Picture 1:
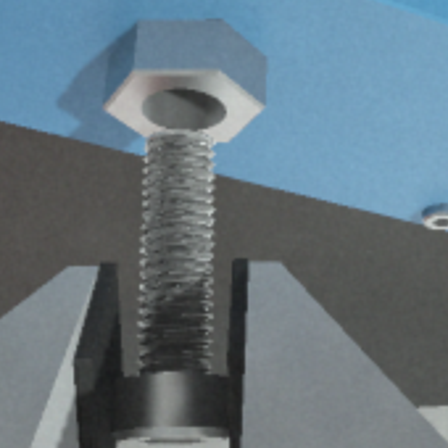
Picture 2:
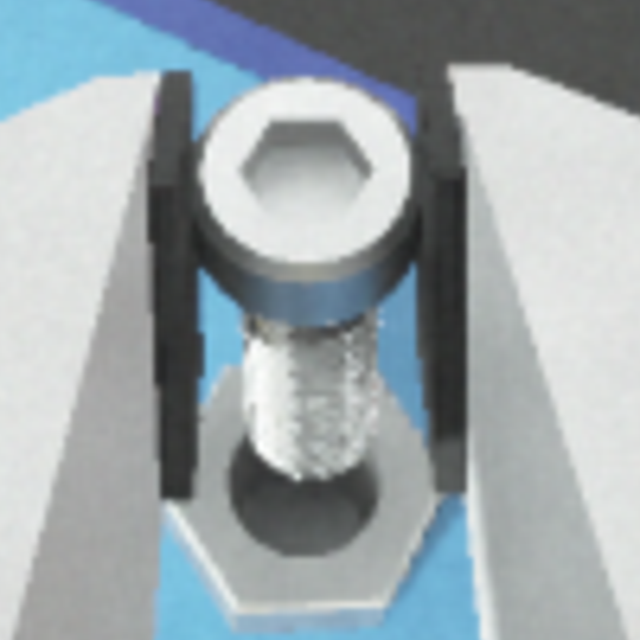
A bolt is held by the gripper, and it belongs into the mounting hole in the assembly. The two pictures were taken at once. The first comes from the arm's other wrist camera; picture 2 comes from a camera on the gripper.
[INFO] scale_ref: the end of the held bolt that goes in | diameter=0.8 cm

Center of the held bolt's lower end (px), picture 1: (179, 139)
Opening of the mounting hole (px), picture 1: (183, 110)
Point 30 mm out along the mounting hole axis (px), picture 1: (162, 381)
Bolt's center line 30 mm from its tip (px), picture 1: (173, 421)
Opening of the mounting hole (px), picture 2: (304, 482)
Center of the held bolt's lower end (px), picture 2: (312, 422)
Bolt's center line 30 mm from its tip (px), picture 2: (306, 187)
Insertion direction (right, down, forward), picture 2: [-0.01, 0.36, 0.93]
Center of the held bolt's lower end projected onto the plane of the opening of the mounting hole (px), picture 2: (311, 430)
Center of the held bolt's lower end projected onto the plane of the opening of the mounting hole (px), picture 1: (181, 124)
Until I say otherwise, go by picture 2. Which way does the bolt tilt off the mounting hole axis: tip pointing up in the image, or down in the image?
Down
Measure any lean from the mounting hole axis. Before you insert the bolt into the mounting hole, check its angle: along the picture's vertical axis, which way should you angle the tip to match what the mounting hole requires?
Up
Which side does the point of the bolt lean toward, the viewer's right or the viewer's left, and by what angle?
The viewer's right, 2.2°
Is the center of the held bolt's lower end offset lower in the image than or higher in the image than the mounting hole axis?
Higher
